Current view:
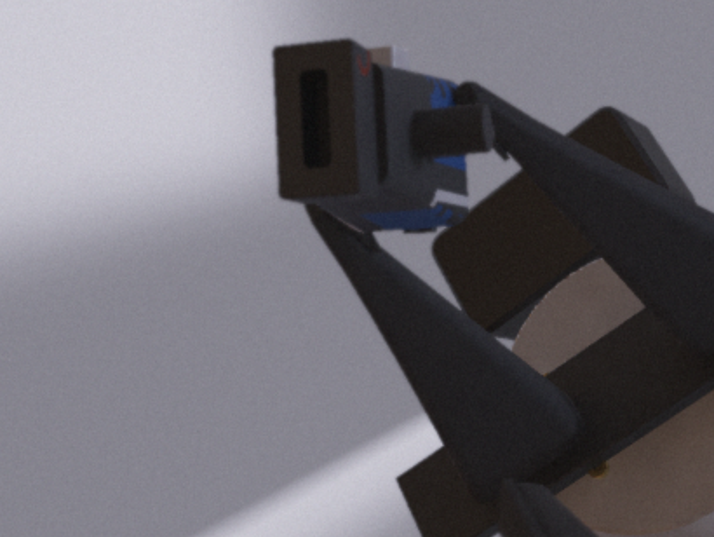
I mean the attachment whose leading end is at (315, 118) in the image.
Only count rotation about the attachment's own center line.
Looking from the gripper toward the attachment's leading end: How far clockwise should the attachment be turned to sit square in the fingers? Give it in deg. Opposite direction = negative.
31

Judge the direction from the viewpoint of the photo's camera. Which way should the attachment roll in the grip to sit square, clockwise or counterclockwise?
Counterclockwise

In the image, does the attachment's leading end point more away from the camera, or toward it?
Toward
